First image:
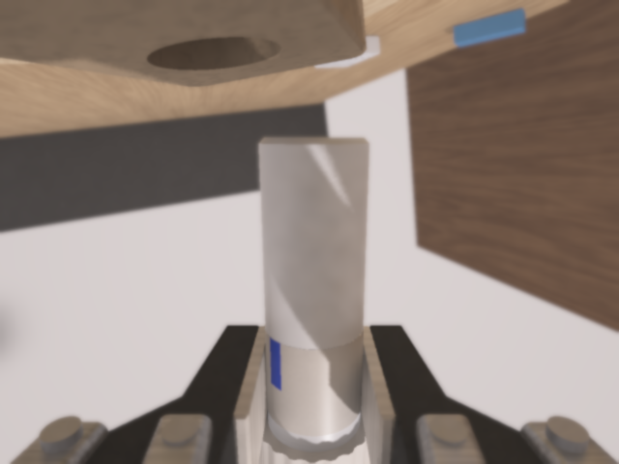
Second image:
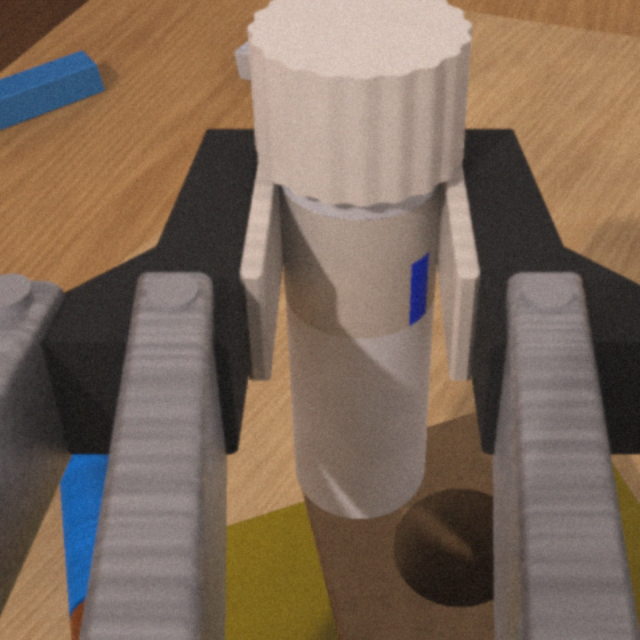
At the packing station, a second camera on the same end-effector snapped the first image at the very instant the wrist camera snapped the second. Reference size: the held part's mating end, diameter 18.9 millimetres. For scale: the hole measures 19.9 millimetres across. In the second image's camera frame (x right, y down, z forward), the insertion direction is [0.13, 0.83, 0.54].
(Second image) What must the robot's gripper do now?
Swing the held part's tail end 7 degrees left, pivoting on its leading end. Move the held part 12.8 mm right and 5.6 mm towards the camera. Then guide it straight in.
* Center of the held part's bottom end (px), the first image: (314, 137)
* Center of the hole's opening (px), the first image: (216, 55)
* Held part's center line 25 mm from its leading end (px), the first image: (314, 275)
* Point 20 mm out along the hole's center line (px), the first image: (239, 186)
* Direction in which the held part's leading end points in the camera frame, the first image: [0.00, -0.97, -0.24]
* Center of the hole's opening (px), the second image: (459, 544)
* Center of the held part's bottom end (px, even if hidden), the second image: (360, 467)
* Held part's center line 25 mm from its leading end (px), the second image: (360, 342)
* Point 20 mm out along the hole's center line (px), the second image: (449, 456)
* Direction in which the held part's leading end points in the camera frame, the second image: [0.00, 0.84, 0.54]
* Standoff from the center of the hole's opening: 13.8 mm
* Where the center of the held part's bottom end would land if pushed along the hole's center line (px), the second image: (371, 525)
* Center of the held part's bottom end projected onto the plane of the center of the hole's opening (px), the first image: (303, 50)
